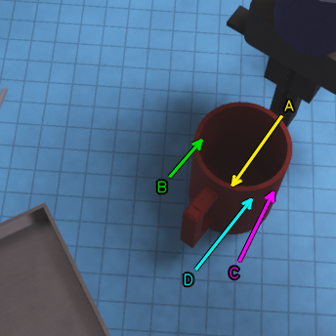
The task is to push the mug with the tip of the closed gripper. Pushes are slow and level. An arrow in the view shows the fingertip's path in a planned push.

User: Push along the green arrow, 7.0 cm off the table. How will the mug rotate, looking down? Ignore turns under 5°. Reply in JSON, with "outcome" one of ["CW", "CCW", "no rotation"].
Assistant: {"outcome": "CW"}
